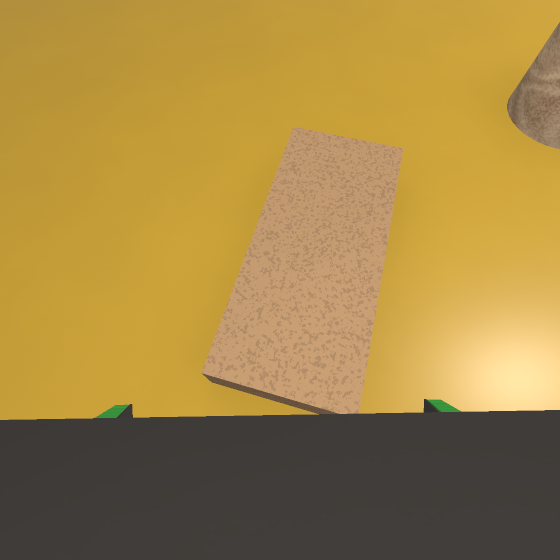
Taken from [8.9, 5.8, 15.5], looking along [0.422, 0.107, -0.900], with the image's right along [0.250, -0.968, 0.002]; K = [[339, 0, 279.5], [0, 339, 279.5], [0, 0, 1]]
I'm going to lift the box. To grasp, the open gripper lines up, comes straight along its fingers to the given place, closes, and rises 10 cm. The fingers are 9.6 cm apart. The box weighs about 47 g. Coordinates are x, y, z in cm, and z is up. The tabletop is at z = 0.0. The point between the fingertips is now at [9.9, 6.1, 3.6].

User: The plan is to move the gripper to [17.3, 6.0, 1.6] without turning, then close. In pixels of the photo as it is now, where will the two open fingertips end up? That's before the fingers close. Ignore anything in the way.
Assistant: [218, 253] and [420, 250]

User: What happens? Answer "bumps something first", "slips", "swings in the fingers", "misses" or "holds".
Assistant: holds
